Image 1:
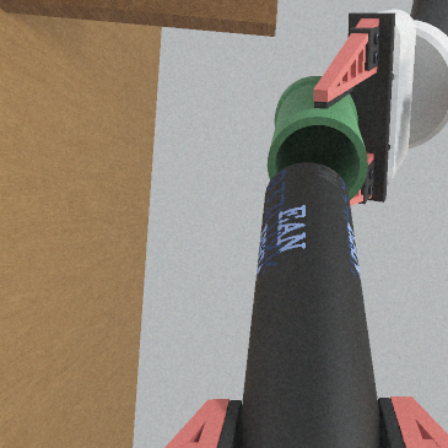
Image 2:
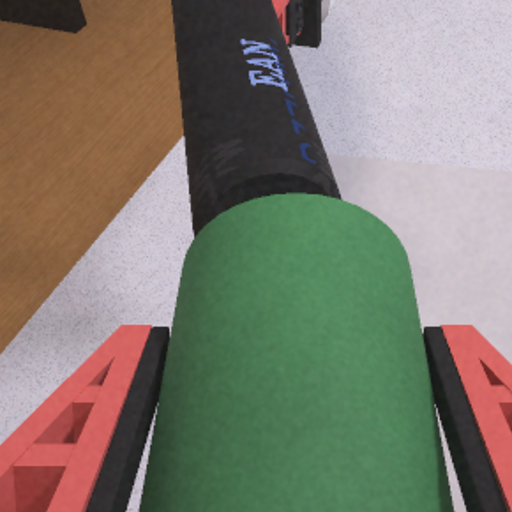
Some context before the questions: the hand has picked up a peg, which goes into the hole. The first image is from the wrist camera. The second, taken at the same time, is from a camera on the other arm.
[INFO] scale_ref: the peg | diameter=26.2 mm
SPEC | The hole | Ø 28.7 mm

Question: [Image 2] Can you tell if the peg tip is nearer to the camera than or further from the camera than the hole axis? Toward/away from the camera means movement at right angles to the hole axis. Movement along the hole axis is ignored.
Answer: further

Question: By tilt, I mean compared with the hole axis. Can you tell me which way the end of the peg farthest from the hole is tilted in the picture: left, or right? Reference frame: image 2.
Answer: Left

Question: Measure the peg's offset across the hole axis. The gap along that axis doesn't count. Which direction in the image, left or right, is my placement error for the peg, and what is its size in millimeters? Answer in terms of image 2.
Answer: Left, 4 mm

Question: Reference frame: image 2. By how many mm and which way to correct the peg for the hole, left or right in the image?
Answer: 4 mm right

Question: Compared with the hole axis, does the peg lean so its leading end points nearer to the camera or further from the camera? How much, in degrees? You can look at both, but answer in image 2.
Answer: further, 0.5°

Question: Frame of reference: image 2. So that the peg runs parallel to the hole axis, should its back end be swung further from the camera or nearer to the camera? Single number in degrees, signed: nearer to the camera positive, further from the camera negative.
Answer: -0.5

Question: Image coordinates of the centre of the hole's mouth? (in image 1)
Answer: (317, 166)

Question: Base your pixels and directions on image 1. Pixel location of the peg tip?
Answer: (306, 196)

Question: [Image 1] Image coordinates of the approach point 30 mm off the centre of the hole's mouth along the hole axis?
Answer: (318, 200)

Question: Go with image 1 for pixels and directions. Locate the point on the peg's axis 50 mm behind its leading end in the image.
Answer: (308, 312)

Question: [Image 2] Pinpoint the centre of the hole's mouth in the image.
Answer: (296, 281)

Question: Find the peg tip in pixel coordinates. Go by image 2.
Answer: (270, 225)

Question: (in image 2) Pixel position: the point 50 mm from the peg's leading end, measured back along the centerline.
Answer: (236, 73)

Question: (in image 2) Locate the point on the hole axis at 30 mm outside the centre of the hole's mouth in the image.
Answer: (296, 158)

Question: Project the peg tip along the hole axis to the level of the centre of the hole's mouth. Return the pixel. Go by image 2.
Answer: (267, 298)

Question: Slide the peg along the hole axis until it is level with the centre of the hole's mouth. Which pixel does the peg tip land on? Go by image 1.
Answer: (307, 178)

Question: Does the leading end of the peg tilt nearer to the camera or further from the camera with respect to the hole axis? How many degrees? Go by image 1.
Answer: nearer, 10.6°

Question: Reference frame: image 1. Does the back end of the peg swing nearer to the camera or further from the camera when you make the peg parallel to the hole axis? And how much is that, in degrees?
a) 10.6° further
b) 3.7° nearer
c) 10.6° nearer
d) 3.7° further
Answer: c
